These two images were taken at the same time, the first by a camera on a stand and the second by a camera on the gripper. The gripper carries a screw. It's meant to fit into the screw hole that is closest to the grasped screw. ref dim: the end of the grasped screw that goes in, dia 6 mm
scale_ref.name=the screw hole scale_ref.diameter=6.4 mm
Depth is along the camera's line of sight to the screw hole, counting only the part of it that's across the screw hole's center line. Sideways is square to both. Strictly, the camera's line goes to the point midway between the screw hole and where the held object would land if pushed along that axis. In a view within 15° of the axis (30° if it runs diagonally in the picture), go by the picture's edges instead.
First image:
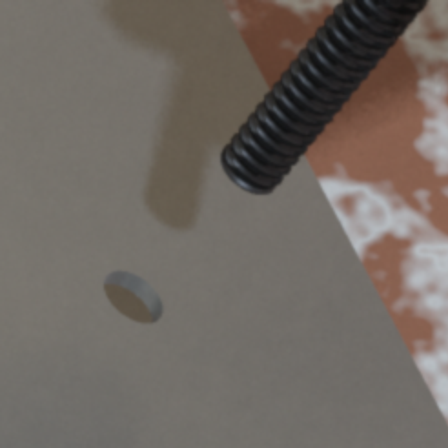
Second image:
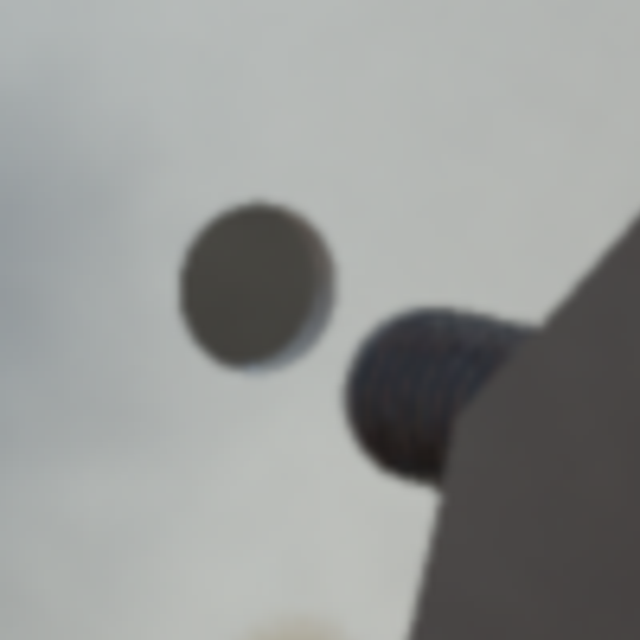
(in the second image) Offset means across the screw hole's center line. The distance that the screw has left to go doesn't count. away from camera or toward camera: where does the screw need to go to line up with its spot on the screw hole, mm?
away from camera, 0.6 mm

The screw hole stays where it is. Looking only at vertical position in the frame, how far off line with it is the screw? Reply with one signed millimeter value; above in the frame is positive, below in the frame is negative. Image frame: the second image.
-2.4 mm

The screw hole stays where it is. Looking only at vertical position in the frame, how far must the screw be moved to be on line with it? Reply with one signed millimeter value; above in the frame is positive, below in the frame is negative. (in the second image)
+2.4 mm
